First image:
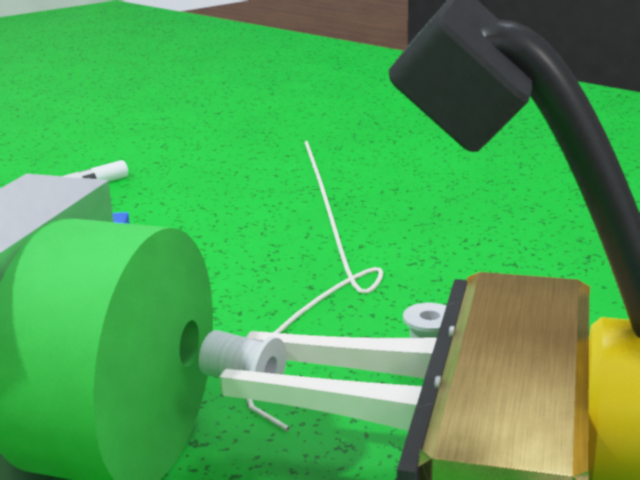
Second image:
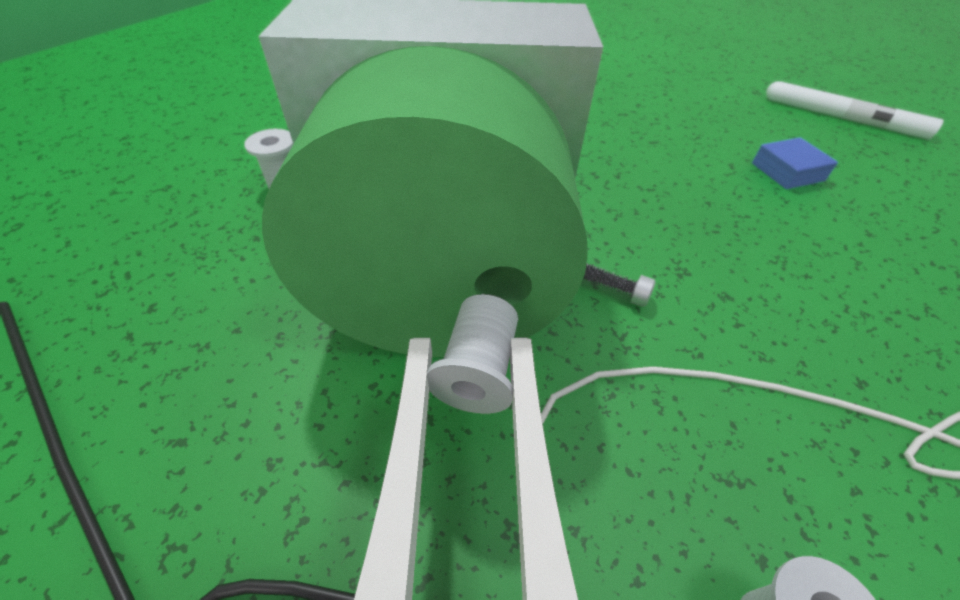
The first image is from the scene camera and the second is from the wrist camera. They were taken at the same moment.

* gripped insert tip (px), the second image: (489, 314)
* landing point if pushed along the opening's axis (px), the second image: (489, 286)

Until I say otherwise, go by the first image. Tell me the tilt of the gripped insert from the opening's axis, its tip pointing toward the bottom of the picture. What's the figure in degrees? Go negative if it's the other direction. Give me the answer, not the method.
-7

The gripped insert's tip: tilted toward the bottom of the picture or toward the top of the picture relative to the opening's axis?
up
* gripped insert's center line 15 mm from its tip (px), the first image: (244, 361)

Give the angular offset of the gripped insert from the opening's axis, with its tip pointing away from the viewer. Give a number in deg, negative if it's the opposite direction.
9

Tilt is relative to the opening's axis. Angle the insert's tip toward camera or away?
toward
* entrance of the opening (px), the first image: (189, 343)
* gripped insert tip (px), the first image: (211, 352)
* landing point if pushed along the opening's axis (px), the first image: (184, 348)
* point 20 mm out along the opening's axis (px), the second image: (503, 337)
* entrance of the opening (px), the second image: (503, 287)
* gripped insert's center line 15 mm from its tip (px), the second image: (477, 355)

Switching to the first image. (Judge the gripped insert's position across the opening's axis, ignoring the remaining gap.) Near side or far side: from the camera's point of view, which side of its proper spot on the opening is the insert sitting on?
Near side

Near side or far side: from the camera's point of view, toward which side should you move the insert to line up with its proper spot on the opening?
Far side

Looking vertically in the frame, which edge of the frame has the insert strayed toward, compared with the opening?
The bottom edge
